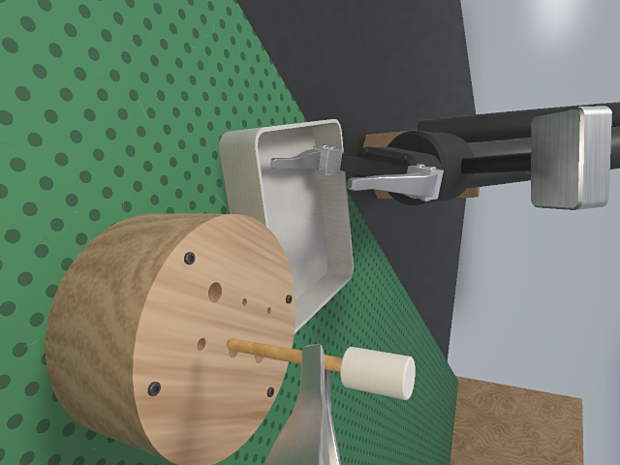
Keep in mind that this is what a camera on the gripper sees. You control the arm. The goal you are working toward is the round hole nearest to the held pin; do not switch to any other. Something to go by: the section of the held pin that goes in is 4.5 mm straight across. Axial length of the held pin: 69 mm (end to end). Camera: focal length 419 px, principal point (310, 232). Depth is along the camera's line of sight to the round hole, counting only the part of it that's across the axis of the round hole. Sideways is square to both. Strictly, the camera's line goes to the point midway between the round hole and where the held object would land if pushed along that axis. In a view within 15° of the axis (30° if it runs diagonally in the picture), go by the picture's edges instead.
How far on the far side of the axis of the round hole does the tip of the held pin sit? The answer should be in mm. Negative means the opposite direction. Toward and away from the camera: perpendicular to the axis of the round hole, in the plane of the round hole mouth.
-3
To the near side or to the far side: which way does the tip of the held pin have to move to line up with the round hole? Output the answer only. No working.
far side
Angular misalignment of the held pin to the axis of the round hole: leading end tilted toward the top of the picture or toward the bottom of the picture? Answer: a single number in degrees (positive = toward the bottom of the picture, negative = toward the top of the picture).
0.0
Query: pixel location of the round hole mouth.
(202, 344)
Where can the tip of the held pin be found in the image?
(227, 343)
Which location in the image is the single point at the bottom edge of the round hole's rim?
(200, 351)
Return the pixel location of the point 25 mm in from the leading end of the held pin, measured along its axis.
(284, 354)
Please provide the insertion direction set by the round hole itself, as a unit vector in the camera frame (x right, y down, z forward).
[-0.88, -0.03, 0.48]
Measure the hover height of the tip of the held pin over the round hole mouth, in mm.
15
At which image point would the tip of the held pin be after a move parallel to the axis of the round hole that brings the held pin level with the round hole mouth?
(198, 337)
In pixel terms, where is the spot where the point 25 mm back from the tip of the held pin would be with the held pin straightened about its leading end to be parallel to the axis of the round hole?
(284, 354)
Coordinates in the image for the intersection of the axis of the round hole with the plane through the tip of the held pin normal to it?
(231, 350)
